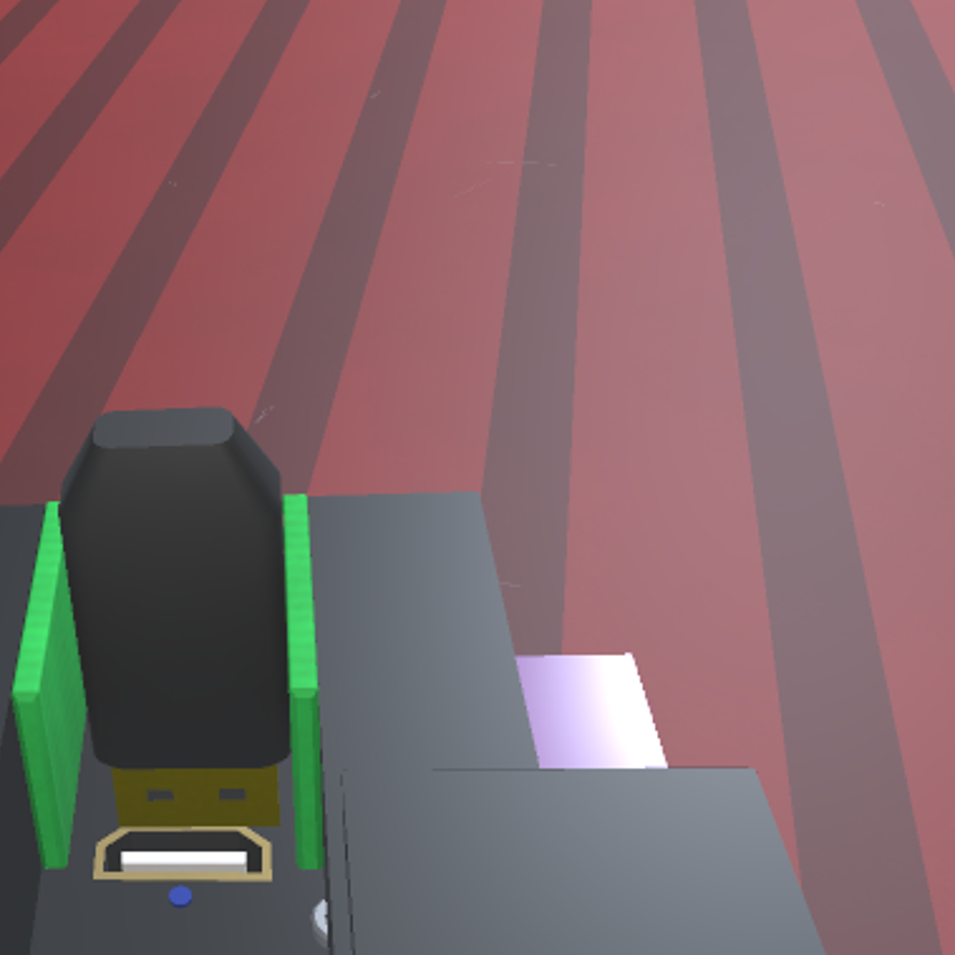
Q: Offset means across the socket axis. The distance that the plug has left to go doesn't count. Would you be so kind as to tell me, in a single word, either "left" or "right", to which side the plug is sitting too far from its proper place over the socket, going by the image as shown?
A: right

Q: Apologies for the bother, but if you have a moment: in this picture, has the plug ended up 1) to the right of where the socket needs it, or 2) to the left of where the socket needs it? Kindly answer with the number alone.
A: 1
